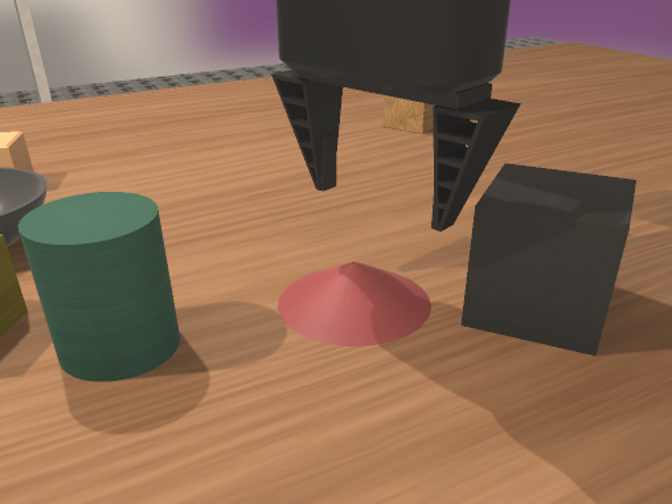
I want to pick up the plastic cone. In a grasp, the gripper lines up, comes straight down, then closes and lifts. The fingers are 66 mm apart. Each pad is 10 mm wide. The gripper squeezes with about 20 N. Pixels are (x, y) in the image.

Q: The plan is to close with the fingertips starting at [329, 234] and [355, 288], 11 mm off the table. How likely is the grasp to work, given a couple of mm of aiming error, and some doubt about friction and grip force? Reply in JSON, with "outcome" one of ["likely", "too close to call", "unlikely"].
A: {"outcome": "unlikely"}
